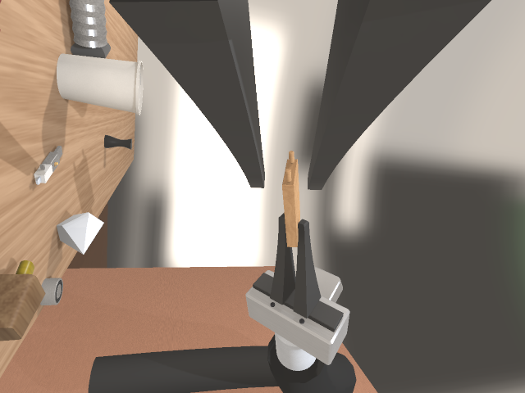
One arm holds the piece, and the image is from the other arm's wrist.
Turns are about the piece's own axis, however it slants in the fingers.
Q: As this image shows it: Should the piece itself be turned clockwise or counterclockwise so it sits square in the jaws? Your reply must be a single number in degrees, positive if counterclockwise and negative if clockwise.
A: -26

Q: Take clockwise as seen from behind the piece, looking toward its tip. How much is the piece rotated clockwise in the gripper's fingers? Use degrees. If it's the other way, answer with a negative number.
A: 26
